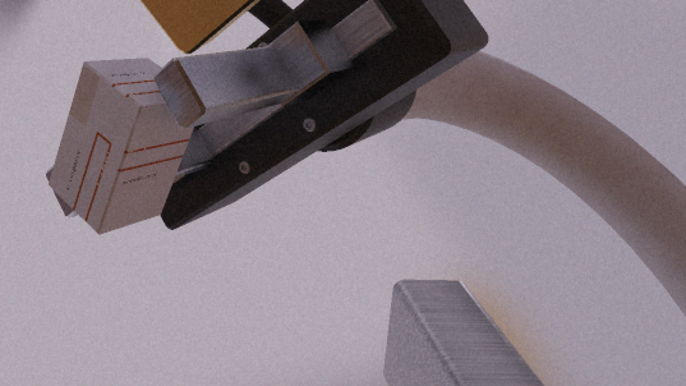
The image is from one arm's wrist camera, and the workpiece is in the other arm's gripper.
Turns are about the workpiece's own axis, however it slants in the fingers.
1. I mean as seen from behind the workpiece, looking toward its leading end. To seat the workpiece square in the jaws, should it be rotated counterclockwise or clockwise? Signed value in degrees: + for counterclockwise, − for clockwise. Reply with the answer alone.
+29.6
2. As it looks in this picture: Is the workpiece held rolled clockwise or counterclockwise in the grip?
Counterclockwise
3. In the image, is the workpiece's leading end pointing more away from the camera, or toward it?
Toward
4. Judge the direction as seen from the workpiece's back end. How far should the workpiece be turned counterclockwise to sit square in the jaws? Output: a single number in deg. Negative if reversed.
+29.6
